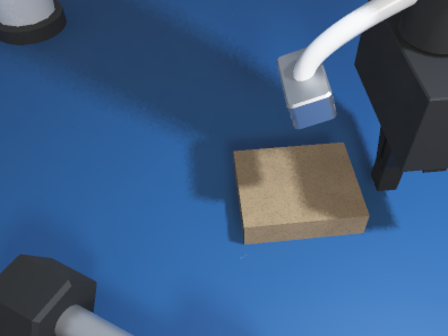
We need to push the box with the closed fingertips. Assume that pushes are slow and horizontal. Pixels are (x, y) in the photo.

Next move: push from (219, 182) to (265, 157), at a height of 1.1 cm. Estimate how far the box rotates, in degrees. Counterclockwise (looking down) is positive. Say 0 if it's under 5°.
-28
